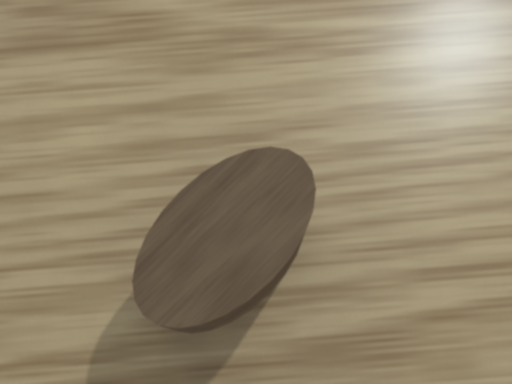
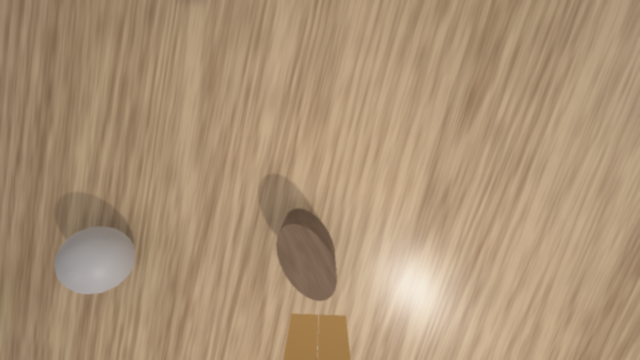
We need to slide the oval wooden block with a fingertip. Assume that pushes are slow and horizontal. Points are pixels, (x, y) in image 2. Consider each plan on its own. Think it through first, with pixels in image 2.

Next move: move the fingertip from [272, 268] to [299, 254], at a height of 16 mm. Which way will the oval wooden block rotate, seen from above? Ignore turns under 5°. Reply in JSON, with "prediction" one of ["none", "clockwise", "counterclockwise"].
Center of mass: [308, 251]
The line of the push goes through the center of mass.
That leaves almost no lever to turn it.
Answer: {"prediction": "none"}

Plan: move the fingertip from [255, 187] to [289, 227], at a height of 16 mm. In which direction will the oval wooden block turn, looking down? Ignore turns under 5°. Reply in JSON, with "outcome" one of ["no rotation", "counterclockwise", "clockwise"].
Center of mass: [308, 251]
The line of the push goes through the center of mass.
That leaves almost no lever to turn it.
Answer: {"outcome": "no rotation"}

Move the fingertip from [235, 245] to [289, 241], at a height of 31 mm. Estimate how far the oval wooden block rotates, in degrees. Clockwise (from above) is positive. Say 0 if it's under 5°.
Center of mass: [308, 251]
Looking along the push, its line passes 13 mm left of the center of mass.
Pushing on the left turns it clockwise.
Answer: 16
